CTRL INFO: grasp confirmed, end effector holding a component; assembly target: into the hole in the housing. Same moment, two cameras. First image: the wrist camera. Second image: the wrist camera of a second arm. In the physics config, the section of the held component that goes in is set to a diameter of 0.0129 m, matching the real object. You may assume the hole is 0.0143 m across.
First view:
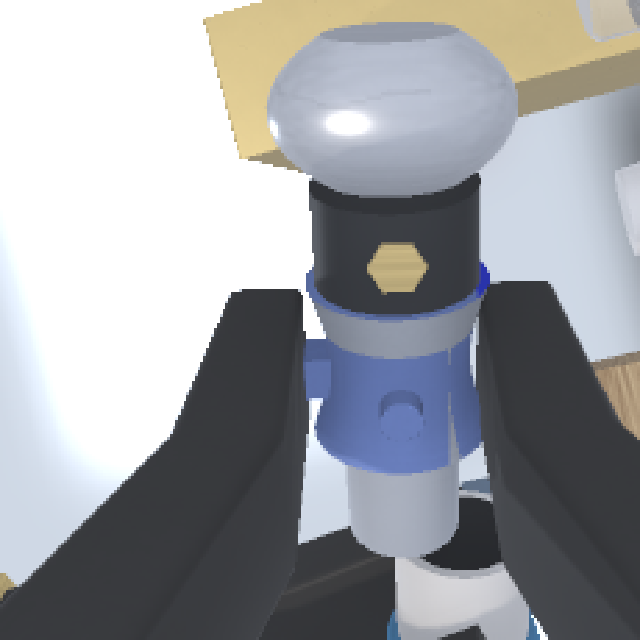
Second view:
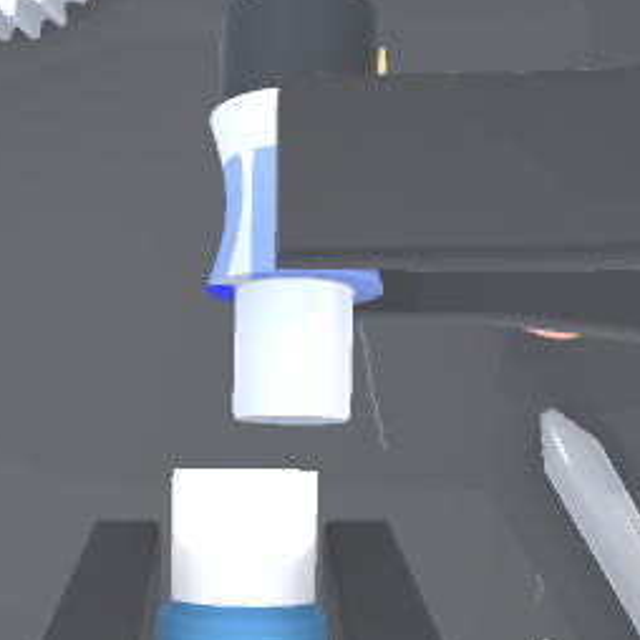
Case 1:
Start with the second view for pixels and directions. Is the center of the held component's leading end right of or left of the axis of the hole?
Right
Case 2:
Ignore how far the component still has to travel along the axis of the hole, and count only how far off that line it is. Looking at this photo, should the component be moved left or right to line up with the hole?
It should be moved left.
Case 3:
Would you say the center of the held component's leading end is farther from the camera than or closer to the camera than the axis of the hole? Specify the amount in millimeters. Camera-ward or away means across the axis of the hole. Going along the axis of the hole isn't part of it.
Closer, 7.1 mm
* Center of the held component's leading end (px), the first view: (403, 523)
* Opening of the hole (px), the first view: (462, 531)
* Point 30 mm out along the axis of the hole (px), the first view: (462, 317)
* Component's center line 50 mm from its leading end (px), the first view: (391, 111)
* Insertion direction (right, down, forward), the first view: [0.04, 0.89, 0.46]
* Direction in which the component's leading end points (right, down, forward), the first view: [0.04, 0.89, 0.46]
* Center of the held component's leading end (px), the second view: (291, 420)
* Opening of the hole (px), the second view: (245, 470)
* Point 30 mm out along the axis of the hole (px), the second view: (251, 212)
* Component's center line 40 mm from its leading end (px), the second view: (300, 50)
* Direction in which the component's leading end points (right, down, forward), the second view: [-0.02, 1.00, 0.03]
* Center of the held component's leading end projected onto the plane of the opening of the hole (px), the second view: (290, 469)
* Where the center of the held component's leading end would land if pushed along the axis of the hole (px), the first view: (405, 559)
